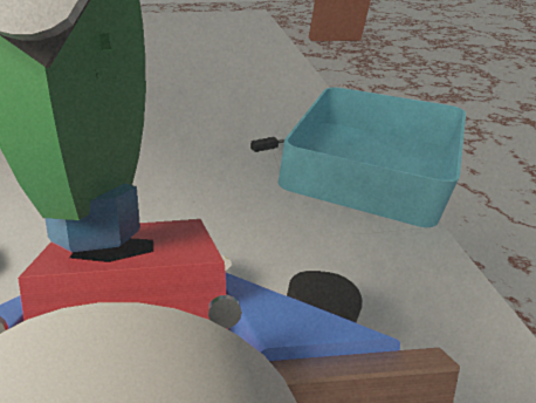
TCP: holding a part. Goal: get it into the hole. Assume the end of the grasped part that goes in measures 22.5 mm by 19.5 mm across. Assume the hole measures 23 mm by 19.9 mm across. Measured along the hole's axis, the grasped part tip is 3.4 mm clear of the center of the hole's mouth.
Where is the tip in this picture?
(95, 236)
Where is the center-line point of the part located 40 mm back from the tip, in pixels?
(74, 62)
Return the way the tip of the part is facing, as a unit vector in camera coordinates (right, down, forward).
[0.06, 0.95, 0.30]
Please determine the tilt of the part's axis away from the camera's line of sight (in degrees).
71 deg
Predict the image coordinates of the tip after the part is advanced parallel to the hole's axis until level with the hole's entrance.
(96, 249)
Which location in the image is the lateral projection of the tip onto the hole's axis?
(112, 235)
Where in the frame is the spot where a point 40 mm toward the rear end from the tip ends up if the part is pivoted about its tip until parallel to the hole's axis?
(77, 64)
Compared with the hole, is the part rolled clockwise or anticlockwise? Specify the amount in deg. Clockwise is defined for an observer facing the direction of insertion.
Clockwise, 22 deg
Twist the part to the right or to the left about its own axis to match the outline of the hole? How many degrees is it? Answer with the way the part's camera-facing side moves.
Right, 22 deg
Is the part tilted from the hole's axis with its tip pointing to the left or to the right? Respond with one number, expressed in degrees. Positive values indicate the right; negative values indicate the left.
+1
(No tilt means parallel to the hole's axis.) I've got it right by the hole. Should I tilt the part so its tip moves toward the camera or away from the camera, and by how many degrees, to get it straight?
Tip toward the camera, 5°
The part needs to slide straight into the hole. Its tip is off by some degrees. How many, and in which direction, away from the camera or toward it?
5 degrees, away from the camera.
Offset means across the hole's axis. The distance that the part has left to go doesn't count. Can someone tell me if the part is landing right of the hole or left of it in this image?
It's landing left of it.
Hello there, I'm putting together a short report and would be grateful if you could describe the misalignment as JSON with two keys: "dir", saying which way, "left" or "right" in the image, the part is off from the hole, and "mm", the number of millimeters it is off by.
{"dir": "left", "mm": 4.1}
